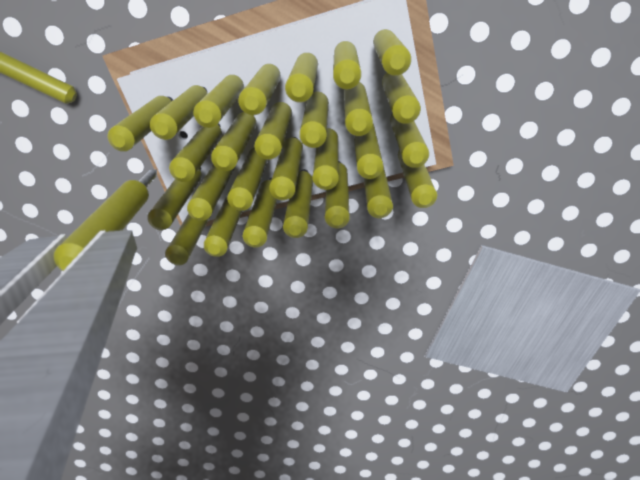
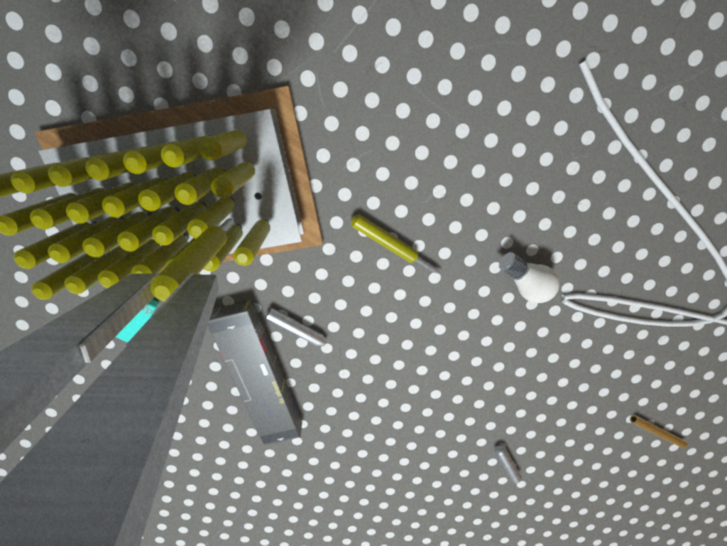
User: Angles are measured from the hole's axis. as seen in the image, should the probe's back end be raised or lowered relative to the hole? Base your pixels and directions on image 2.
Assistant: it should be raised.
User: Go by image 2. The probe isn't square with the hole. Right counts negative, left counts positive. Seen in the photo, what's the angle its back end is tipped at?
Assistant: 2°
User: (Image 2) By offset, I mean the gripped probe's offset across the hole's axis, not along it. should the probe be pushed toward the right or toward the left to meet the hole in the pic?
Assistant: toward the right
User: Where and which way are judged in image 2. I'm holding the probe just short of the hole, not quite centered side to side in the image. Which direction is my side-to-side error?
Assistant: Leftward.
